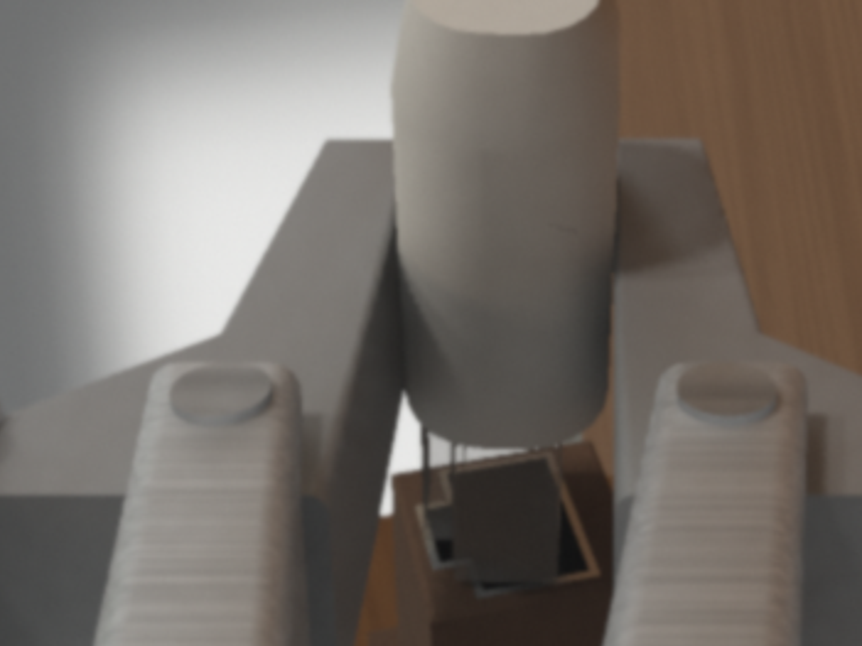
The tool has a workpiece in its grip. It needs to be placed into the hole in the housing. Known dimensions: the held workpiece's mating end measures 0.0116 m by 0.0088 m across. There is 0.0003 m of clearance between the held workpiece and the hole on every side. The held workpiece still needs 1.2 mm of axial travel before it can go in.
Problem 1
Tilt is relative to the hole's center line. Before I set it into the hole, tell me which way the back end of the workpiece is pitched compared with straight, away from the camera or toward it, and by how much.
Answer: Toward the camera by 10°

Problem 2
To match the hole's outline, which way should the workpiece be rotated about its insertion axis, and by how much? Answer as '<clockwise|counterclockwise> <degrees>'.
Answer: counterclockwise 16

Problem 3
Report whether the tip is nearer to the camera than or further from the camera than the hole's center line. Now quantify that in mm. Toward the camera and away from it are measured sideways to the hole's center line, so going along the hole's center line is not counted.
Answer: 0.6 mm nearer

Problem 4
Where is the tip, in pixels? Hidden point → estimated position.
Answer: (510, 512)

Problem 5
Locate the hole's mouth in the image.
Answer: (516, 521)

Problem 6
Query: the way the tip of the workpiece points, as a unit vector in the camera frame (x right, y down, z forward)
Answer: [-0.03, 0.82, 0.56]

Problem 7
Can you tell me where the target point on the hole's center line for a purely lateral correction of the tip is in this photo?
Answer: (515, 506)

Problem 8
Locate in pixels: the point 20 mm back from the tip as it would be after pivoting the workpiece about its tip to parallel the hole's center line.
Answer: (505, 256)

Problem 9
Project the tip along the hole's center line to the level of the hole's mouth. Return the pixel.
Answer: (510, 527)
